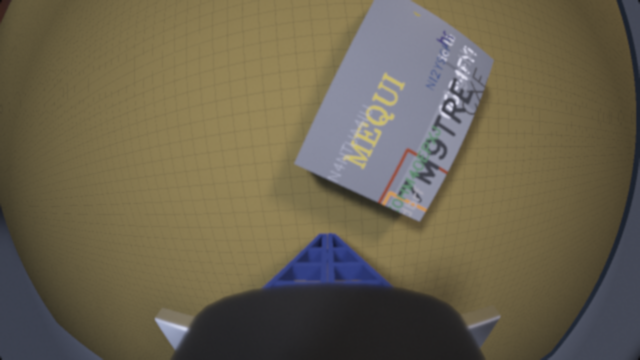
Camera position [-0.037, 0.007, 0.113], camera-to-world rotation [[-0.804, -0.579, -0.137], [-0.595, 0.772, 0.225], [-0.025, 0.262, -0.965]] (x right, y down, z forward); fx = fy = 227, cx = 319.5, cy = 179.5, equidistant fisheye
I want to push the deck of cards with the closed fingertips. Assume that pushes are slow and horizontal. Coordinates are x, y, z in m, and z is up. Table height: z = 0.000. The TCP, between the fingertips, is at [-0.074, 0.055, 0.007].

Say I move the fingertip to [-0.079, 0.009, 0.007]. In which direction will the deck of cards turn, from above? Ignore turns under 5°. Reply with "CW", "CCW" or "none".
CCW
